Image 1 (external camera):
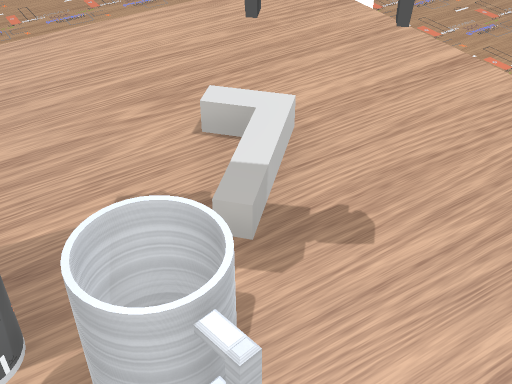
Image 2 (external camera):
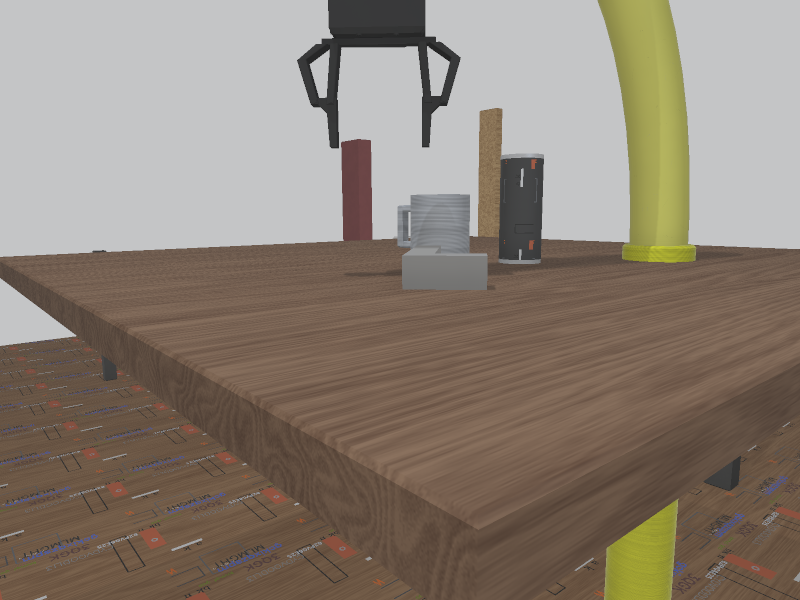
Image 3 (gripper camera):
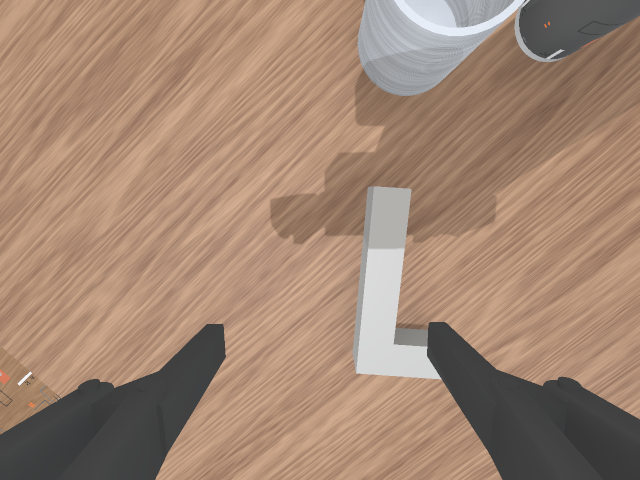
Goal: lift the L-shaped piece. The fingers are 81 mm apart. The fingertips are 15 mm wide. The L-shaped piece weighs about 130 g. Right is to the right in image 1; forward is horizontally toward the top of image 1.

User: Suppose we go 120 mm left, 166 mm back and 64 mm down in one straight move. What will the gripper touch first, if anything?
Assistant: The mug
